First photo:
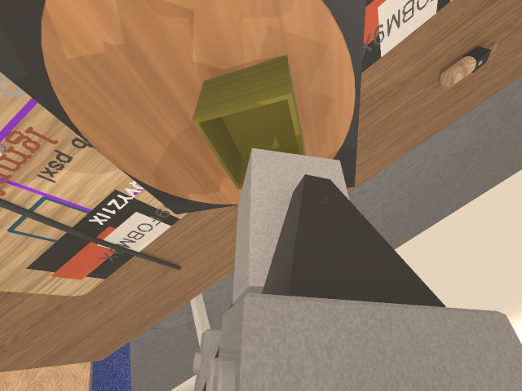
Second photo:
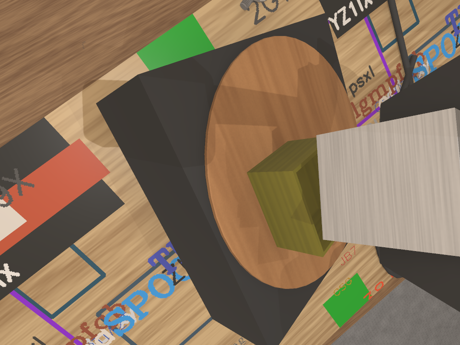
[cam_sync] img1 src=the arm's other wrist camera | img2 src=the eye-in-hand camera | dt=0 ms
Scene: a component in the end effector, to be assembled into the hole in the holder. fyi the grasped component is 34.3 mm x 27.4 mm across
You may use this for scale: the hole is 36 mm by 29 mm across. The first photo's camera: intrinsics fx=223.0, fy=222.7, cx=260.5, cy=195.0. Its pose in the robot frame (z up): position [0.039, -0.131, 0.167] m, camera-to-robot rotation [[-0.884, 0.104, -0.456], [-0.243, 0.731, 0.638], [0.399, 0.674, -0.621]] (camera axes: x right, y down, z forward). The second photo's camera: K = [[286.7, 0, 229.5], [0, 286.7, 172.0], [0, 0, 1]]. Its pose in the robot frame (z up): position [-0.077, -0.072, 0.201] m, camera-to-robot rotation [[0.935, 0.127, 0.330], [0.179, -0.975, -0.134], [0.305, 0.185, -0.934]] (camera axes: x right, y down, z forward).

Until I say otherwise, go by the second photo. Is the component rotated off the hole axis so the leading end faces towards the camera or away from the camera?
away
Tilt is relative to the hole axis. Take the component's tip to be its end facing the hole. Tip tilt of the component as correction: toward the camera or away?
As correction, the tip should be tilted 2° toward the camera.
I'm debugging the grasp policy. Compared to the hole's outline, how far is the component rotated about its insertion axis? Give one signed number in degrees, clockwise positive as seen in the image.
29°
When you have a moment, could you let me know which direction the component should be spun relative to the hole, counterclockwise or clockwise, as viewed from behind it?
Counterclockwise
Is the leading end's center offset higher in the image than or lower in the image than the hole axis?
higher
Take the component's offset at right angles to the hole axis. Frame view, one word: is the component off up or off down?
up
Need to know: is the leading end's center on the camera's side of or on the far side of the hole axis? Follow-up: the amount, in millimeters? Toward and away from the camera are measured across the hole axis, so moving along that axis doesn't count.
9.7 mm to the camera's side
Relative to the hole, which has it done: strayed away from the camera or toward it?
toward
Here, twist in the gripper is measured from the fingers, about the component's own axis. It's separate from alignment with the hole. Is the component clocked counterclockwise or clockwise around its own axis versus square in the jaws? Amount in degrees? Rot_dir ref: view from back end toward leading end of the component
4° counterclockwise
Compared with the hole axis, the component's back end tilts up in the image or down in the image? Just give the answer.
up
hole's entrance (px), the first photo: (258, 152)
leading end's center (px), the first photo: (281, 185)
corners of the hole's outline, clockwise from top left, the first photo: (198, 122), (287, 99), (304, 175), (239, 187)
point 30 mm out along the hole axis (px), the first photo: (256, 225)
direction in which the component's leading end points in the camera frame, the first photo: [0.00, -0.85, 0.52]
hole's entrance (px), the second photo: (328, 194)
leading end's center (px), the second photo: (341, 185)
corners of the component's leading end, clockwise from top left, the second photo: (316, 135), (356, 141), (363, 229), (322, 239)
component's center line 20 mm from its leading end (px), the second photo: (402, 183)
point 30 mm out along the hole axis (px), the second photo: (410, 197)
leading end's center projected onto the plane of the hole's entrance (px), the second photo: (314, 185)
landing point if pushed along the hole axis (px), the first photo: (280, 163)
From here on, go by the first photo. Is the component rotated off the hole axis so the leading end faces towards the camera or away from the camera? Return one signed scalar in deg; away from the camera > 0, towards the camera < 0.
-3
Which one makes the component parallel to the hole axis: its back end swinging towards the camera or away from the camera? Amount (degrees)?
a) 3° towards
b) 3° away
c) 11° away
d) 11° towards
a
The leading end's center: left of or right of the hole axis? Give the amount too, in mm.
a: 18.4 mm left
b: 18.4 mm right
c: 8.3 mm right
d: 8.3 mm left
c
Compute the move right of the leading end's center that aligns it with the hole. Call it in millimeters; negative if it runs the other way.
-8.3
